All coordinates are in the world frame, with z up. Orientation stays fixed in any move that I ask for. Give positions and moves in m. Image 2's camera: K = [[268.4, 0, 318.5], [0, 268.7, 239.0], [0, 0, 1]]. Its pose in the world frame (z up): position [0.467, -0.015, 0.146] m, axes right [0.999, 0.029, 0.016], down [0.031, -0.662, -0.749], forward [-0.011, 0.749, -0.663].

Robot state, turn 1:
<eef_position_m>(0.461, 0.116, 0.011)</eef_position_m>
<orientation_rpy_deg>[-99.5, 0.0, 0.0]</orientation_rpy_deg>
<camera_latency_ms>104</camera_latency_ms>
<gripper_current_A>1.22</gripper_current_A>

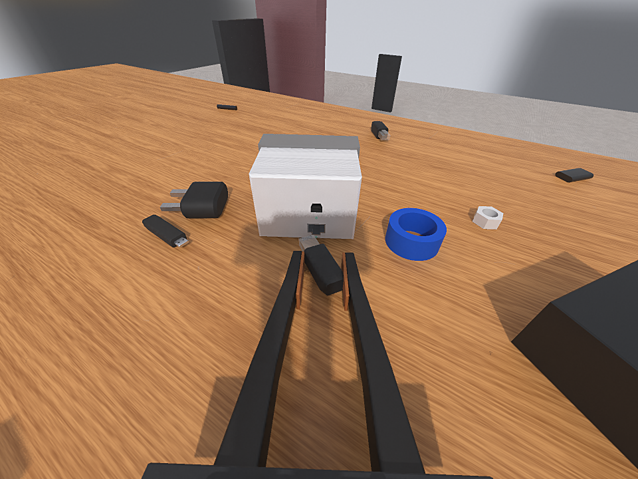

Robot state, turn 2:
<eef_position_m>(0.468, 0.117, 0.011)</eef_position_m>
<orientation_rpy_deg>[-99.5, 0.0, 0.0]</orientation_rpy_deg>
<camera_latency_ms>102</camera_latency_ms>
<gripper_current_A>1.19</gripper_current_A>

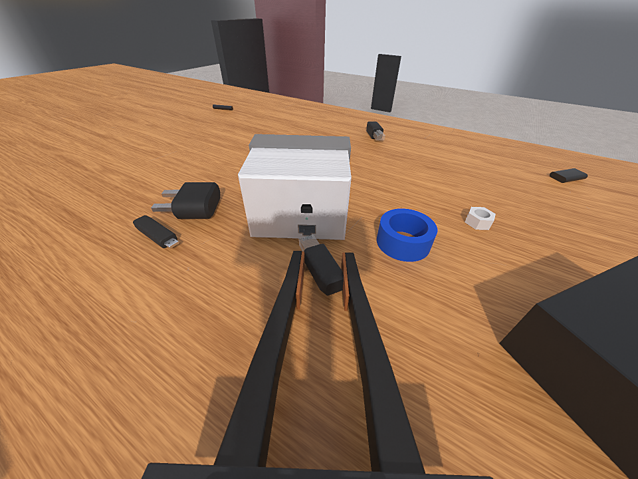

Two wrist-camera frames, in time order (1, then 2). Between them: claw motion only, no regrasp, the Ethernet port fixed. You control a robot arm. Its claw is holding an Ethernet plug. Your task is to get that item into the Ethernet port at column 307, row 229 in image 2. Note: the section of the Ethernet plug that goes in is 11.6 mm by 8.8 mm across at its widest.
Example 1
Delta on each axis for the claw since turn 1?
(0.007, 0.001, 0.000)

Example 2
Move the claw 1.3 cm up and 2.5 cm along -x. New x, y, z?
(0.443, 0.117, 0.024)

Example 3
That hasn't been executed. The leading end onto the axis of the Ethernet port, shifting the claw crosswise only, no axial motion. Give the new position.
(0.468, 0.117, 0.016)
